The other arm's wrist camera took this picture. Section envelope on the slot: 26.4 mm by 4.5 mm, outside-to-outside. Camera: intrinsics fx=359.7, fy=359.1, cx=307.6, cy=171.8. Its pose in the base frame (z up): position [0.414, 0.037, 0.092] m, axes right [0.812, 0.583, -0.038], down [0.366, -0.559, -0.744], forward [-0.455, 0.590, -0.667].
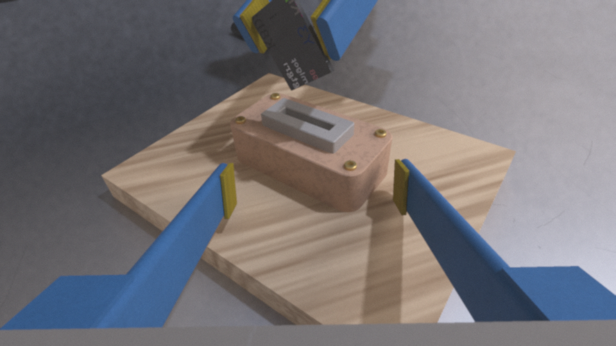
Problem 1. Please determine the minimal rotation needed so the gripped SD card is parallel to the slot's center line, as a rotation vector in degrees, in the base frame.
[0, 34, 0]

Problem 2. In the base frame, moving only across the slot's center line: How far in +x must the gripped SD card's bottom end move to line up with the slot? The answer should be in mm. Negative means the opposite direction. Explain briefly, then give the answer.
Move right ≈ -2.8 mm, along [0.80, 0.60, 0.00]
Move away from the camera ≈ 2.5 mm, along [-0.60, 0.80, 0.00]
x: -2.8 × 0.8 + 2.5 × -0.6 = -3.7 mm
So: -3.7

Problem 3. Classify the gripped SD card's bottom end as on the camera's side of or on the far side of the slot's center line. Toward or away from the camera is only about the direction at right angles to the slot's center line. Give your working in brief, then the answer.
Lower end at (311, 81), slot at (306, 117)
Gap along the axis ≈ 18.6 mm
Pushed straight in, it lands at (313, 120)
Its miss has a component of 3.3 px towards the camera
Scale that way ≈ 1.3 px/mm
Offset = 3.3 / 1.3 = 2.5 mm
So: camera's side

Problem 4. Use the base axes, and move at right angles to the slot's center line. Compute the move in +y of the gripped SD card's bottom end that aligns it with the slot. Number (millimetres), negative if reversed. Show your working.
Move right ≈ -2.8 mm, along [0.80, 0.60, 0.00]
Move away from the camera ≈ 2.5 mm, along [-0.60, 0.80, 0.00]
y: -2.8 × 0.6 + 2.5 × 0.8 = 0.3 mm
So: 0.3

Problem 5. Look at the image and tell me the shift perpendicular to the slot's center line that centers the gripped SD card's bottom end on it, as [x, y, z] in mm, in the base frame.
[-3.8, 0.3, 0.0]

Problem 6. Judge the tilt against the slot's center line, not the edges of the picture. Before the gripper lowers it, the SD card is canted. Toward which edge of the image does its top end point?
Left

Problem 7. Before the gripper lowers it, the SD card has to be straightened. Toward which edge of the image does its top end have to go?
Right

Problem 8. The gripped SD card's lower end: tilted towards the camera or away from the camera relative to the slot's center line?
towards

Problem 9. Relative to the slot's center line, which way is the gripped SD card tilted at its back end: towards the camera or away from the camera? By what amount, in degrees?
away, 22°
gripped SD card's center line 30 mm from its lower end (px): (272, 8)
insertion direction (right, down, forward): [0.04, 0.74, 0.67]
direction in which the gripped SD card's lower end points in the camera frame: [0.49, 0.82, 0.30]
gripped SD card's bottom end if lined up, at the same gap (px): (304, 78)
